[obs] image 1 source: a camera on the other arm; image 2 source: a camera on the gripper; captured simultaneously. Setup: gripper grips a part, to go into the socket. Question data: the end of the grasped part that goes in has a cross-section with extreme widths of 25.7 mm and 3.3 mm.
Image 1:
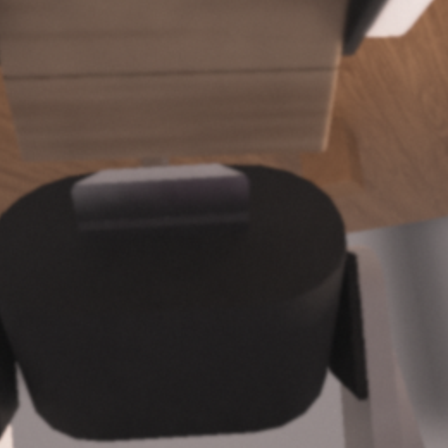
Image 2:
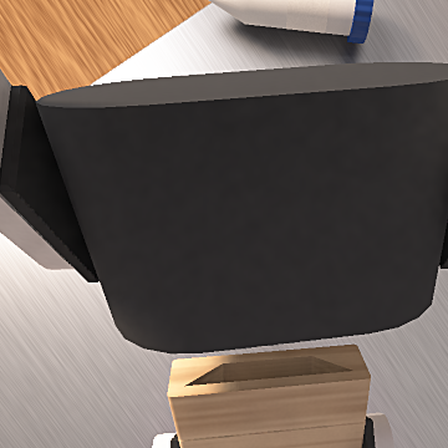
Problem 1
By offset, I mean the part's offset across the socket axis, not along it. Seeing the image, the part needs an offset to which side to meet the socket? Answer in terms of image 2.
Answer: The left
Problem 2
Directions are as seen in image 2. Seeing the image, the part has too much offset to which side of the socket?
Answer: The right
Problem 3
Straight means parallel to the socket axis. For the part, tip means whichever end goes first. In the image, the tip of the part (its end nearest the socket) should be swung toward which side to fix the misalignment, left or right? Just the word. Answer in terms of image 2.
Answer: left
